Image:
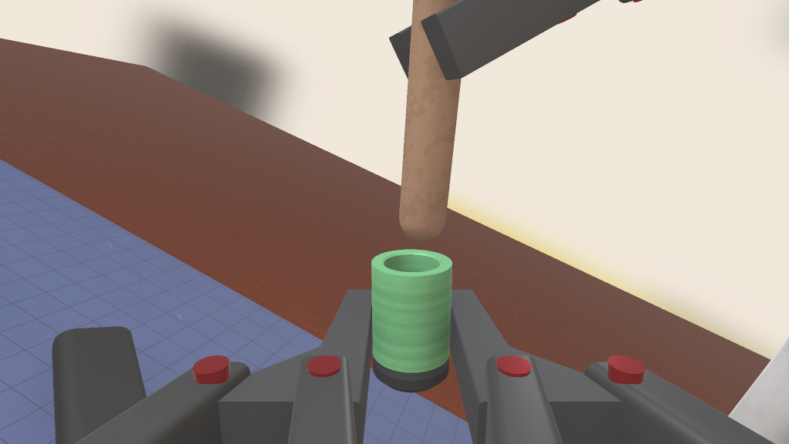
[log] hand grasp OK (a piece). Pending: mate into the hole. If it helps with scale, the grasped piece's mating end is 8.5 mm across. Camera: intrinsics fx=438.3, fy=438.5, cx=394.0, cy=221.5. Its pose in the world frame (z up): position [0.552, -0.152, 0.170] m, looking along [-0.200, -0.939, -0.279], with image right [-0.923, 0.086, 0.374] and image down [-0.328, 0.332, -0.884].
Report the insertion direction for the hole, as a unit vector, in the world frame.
[-0.37, 0.09, -0.93]
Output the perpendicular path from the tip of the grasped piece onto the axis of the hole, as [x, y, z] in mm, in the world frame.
[1.5, -0.1, -0.6]
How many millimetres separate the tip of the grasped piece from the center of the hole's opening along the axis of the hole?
4.5 mm
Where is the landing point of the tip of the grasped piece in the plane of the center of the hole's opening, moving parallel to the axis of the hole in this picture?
(420, 261)
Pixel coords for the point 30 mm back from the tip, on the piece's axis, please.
(435, 68)
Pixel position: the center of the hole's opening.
(411, 261)
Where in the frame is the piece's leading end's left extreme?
(410, 238)
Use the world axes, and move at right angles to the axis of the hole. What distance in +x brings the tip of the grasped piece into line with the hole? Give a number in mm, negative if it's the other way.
1.5
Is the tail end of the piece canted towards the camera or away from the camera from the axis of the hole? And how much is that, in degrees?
Towards, 8°
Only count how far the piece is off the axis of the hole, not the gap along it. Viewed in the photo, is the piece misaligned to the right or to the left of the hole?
Right
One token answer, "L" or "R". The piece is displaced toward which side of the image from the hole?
R
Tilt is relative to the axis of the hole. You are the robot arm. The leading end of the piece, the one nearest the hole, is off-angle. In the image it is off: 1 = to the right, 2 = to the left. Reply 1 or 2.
2
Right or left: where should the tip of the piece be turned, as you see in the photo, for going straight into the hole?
right
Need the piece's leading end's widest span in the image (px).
21 px
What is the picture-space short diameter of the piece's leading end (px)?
8 px
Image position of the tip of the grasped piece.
(420, 238)
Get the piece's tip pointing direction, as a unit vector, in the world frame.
[-0.33, -0.05, -0.94]
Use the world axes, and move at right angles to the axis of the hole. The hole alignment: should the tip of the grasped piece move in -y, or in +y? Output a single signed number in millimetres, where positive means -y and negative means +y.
0.1
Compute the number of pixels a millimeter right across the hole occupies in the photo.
5.3
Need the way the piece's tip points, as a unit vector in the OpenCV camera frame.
[-0.06, 0.92, 0.38]
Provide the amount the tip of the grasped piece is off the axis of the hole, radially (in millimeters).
1.6 mm
